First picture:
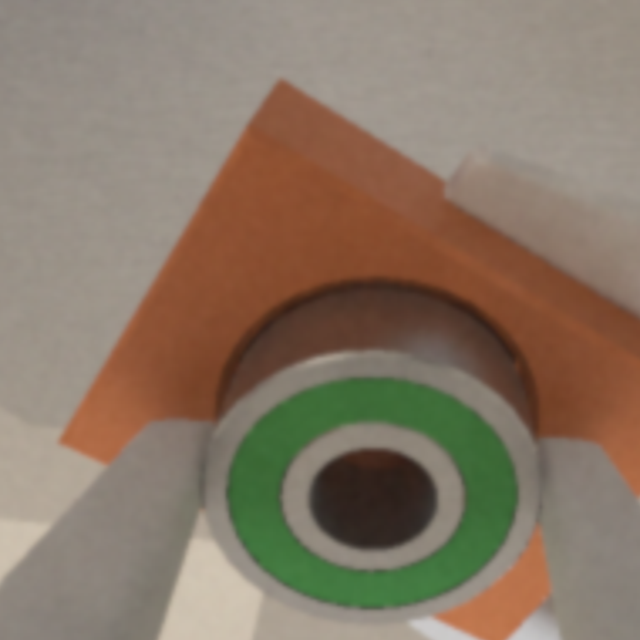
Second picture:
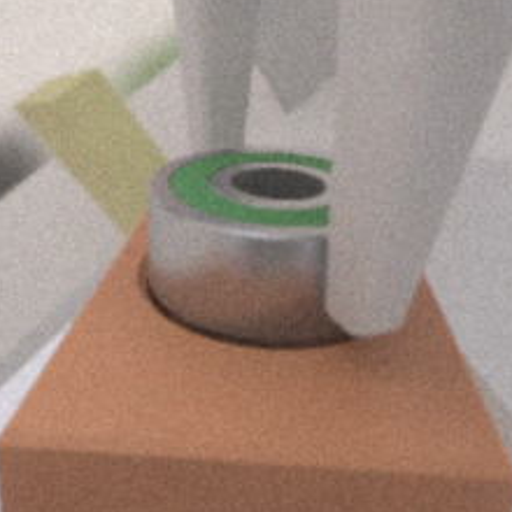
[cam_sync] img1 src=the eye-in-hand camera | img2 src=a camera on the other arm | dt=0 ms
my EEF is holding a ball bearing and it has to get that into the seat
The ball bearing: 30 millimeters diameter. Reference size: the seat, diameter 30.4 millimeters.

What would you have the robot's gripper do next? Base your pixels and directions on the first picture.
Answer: It's lined up and straight, so slide it straight in.
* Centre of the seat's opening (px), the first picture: [378, 422]
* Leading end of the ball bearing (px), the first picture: [378, 423]
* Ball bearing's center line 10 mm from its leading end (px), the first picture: [374, 491]
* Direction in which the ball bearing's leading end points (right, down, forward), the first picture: [-0.03, -0.38, 0.92]
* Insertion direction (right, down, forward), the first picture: [-0.03, -0.38, 0.92]
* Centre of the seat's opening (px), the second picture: [272, 269]
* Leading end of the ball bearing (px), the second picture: [272, 268]
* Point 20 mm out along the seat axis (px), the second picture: [284, 110]
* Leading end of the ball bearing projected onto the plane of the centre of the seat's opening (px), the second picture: [272, 269]
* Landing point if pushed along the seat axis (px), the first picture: [378, 422]
